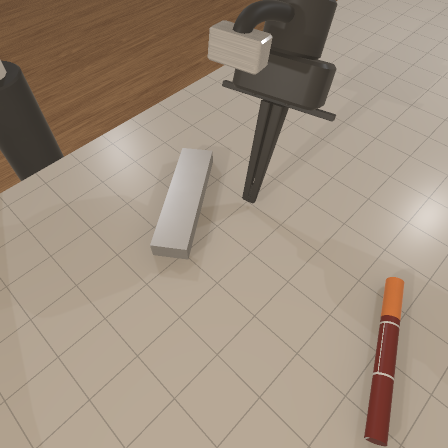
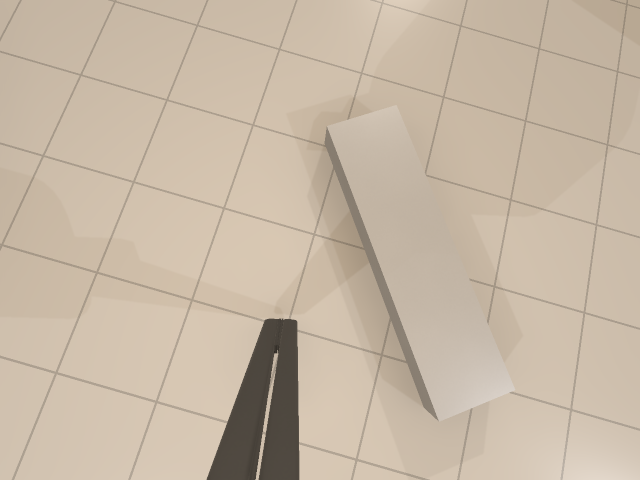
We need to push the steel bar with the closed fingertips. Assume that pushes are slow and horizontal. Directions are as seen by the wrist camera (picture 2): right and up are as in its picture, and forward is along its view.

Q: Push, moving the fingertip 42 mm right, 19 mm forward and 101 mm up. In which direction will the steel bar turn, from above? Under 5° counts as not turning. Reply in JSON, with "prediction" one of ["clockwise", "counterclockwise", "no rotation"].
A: {"prediction": "clockwise"}

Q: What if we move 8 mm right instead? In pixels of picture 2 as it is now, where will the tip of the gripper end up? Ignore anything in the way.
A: (298, 322)

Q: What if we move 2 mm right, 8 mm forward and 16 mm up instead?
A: (286, 285)
